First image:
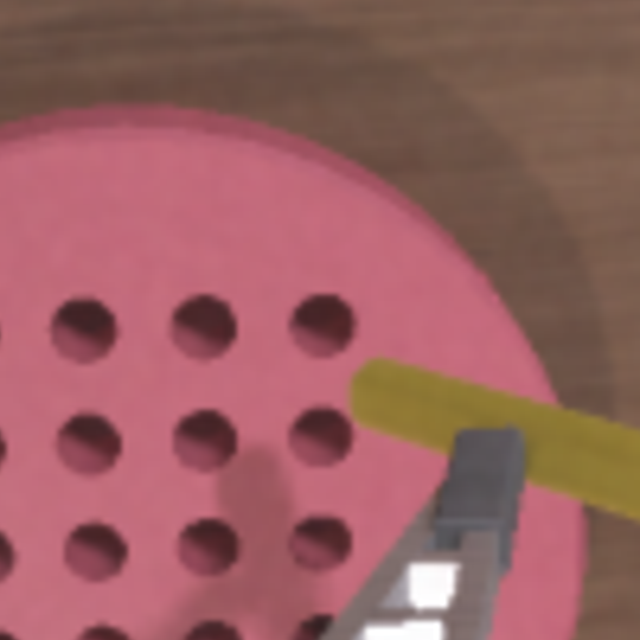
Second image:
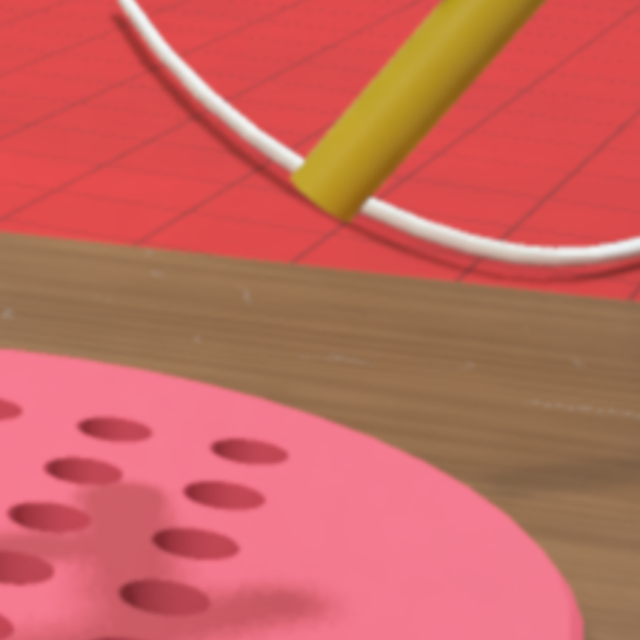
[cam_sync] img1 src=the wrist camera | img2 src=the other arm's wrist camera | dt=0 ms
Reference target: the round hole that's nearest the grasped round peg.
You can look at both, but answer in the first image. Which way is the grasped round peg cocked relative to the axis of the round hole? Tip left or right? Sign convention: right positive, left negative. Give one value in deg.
-32

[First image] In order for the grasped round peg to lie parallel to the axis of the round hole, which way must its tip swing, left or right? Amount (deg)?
right, 32 deg

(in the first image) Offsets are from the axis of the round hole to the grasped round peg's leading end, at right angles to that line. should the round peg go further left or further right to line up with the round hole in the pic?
further left

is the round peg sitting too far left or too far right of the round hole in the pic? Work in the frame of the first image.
too far right
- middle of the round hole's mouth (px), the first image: [322, 325]
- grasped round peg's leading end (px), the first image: [376, 392]
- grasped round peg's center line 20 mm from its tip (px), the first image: [479, 425]
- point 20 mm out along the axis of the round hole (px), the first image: [335, 371]
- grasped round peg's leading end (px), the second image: [320, 198]
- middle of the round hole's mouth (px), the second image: [249, 451]
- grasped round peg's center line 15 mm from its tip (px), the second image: [401, 105]
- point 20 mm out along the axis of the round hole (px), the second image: [269, 309]
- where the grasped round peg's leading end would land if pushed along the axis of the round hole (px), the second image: [282, 450]
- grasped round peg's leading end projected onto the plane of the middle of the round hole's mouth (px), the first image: [349, 309]
